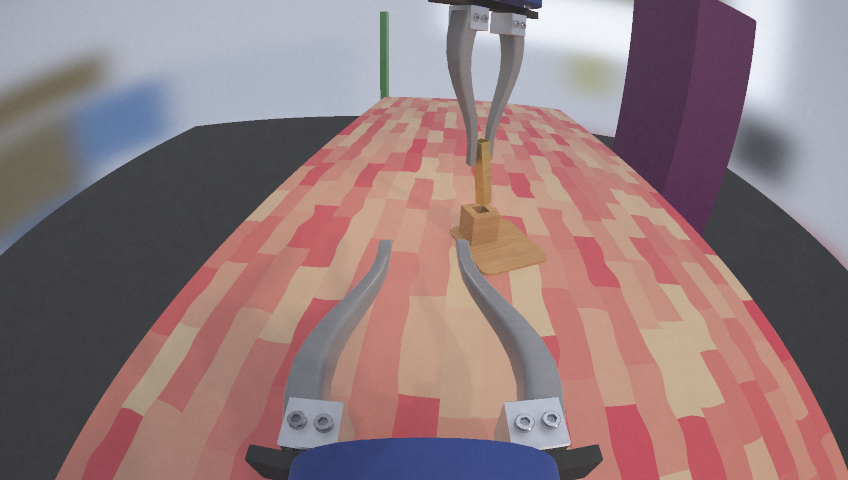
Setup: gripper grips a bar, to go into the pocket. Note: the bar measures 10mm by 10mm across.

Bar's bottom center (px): x=483, y=202
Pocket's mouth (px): x=480, y=209
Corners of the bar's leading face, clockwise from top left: x=475, y=202, x=483, y=198, x=492, y=202, x=484, y=206
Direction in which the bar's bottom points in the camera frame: [0.11, 0.81, 0.58]
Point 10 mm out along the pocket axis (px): x=481, y=199

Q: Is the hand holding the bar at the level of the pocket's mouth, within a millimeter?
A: No
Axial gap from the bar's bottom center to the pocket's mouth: 8.0 mm
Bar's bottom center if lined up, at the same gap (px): x=481, y=201
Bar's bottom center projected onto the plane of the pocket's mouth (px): x=482, y=210

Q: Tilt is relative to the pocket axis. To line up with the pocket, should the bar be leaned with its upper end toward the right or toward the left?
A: Its upper end should be leaned toward the right.

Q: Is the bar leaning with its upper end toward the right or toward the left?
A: Its upper end is leaning toward the left.

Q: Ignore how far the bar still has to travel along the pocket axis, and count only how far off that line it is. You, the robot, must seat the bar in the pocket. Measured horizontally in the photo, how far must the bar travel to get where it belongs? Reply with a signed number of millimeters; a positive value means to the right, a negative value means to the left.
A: -1.8 mm

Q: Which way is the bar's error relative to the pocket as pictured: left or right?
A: Right

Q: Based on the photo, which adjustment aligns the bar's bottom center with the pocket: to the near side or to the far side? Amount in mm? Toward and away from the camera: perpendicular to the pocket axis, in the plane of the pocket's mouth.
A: 2.5 mm to the far side

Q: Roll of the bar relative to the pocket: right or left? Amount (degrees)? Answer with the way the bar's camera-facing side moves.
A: Hard to tell from this view: probably between 6 deg left and 34 deg right. I'd look again from closer, or from another side.

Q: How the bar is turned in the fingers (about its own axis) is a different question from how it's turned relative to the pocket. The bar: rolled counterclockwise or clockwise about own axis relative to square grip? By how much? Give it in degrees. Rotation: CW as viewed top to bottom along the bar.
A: Can't tell exactly from this view: probably between 18 deg clockwise and 22 deg counterclockwise. I'd look again from closer, or from another side.

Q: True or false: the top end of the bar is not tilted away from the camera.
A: True

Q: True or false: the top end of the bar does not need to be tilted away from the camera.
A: False
